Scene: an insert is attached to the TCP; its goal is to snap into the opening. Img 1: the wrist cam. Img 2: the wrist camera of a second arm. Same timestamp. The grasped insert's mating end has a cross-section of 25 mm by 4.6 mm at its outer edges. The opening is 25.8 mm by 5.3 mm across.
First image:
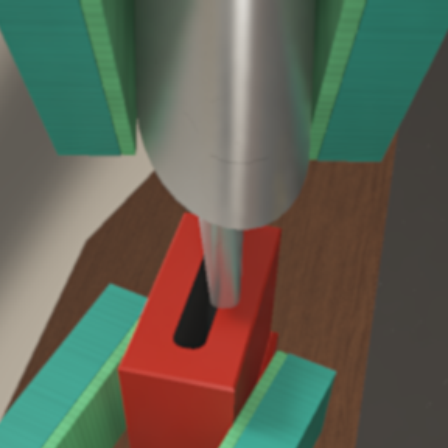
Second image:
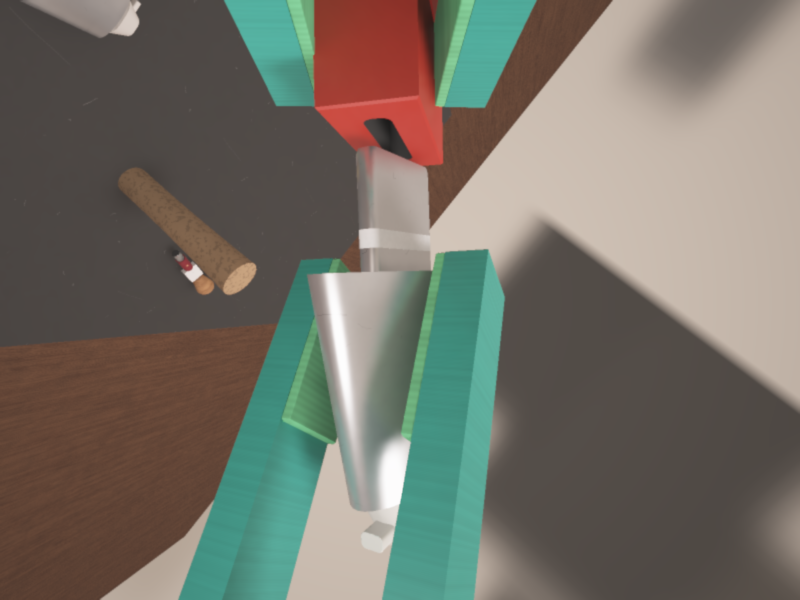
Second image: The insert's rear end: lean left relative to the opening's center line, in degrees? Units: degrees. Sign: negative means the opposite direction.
-1
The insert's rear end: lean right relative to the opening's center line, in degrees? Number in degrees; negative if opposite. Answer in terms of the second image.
1
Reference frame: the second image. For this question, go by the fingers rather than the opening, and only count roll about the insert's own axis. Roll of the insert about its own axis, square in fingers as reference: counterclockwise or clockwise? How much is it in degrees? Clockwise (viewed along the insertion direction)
Counterclockwise, 7°
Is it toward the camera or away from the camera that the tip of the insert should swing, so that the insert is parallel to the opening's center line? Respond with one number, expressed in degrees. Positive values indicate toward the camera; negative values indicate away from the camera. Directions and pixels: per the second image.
-1
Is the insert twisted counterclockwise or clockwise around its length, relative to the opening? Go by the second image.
Counterclockwise
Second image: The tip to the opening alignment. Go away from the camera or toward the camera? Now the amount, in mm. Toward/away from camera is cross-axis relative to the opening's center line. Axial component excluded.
Toward, 5.9 mm
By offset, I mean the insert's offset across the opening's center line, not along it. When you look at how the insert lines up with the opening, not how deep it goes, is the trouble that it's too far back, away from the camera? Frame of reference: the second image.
Yes
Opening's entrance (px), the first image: (206, 291)
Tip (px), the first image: (218, 258)
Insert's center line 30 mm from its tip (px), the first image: (220, 61)
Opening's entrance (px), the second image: (390, 142)
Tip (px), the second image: (394, 159)
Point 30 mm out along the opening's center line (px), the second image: (393, 289)
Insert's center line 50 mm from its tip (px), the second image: (403, 386)
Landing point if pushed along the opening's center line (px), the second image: (394, 151)
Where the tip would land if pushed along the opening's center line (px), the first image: (218, 267)
